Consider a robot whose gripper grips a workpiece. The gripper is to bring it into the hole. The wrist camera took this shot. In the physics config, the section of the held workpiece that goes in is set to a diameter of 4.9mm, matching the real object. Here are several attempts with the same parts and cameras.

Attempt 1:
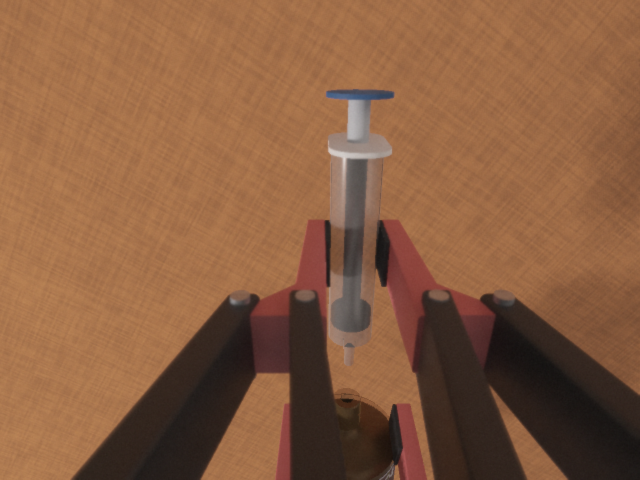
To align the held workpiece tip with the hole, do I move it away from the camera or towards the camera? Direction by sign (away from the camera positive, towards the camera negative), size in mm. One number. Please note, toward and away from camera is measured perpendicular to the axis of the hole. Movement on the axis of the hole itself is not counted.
0.1
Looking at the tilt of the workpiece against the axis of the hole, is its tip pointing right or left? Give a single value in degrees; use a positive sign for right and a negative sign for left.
0
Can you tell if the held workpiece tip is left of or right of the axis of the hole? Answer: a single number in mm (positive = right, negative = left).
0.1
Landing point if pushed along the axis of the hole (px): (347, 397)
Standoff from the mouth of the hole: 19.8 mm

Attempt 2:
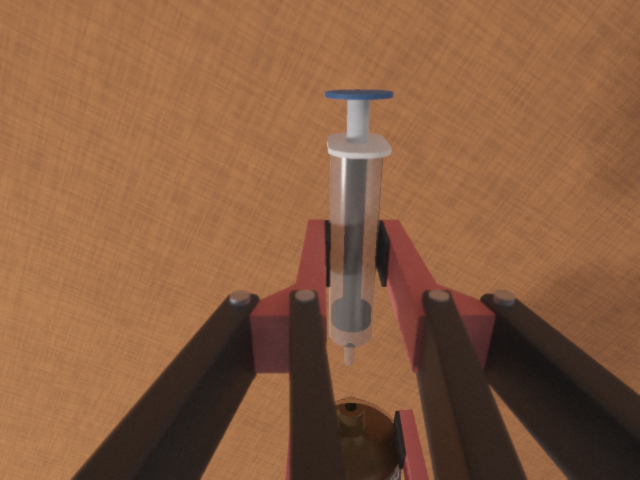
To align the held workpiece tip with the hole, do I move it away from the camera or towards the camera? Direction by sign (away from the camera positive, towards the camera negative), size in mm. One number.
1.4
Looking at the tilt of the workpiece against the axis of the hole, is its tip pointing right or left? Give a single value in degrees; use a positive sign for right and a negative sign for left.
-3
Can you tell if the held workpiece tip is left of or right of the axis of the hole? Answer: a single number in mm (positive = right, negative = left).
0.0
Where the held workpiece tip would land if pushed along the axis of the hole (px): (350, 408)
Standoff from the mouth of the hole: 27.6 mm

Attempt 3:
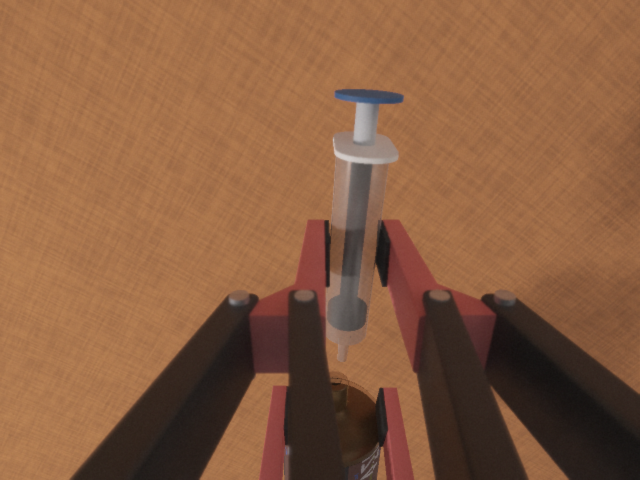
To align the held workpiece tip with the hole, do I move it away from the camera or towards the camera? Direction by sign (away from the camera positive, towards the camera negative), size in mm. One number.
2.6
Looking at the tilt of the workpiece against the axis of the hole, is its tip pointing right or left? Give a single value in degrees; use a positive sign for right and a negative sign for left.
-2
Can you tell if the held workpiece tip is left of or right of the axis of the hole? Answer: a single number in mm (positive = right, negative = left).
2.6
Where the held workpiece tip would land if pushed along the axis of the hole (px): (340, 385)
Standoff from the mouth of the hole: 15.3 mm

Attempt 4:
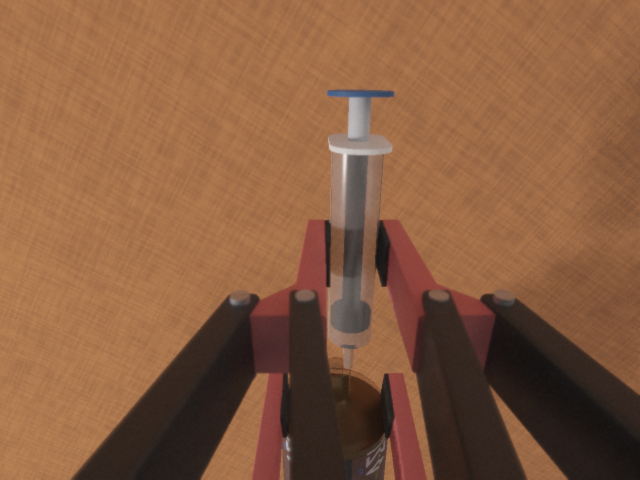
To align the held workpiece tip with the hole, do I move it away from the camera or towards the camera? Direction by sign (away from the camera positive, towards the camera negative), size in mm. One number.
-0.7
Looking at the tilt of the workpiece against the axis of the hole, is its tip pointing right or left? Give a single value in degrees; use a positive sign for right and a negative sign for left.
0
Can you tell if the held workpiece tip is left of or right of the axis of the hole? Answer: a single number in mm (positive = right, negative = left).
5.0
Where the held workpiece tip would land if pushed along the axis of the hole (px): (348, 366)
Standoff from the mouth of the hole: 0.2 mm

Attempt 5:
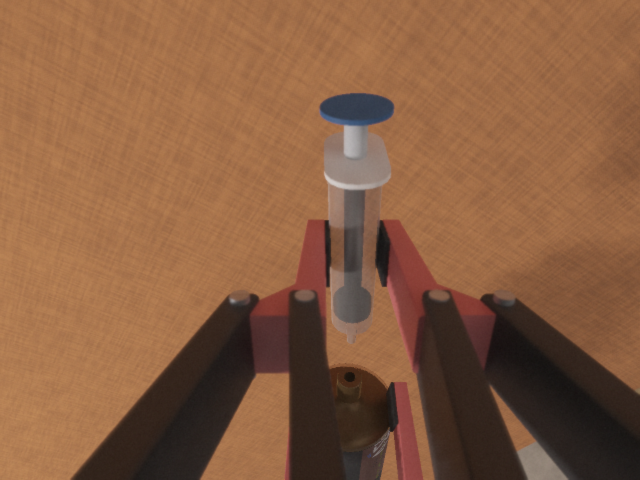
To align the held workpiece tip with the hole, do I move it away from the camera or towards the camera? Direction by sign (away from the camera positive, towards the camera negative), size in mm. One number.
-1.5
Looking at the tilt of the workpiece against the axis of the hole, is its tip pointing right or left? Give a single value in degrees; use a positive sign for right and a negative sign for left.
2
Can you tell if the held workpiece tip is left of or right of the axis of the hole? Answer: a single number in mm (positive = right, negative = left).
-0.4
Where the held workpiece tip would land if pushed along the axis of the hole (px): (349, 374)
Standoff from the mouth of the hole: 25.6 mm

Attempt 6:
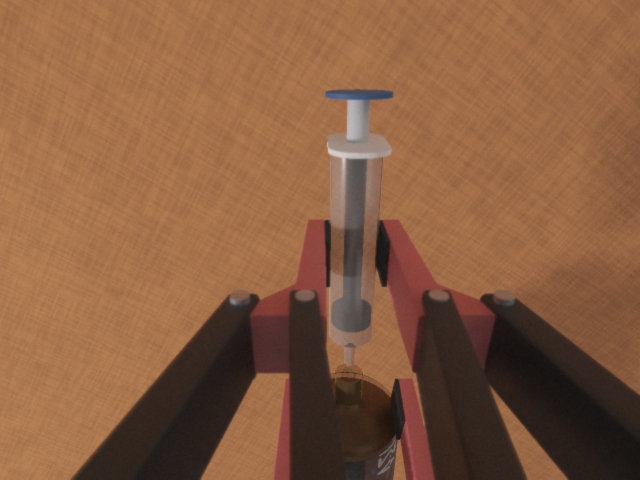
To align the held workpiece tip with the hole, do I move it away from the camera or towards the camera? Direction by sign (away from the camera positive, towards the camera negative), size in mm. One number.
3.7
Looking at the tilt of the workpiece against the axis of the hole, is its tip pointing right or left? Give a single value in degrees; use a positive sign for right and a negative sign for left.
0
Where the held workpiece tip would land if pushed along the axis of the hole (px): (348, 378)
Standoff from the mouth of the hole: 8.7 mm

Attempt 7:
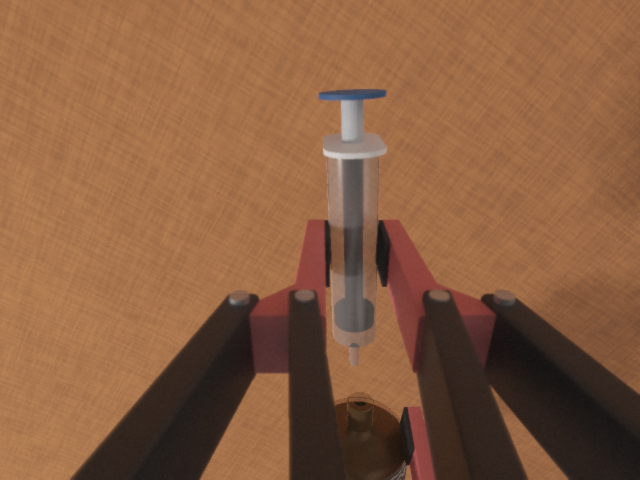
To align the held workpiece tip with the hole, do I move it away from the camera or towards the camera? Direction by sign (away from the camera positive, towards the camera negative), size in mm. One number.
6.7
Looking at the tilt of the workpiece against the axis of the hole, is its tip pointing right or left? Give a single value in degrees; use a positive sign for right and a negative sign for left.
2
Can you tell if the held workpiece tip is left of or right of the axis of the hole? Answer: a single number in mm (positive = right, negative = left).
-3.1
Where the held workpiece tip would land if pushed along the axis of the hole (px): (353, 412)
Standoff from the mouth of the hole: 28.5 mm
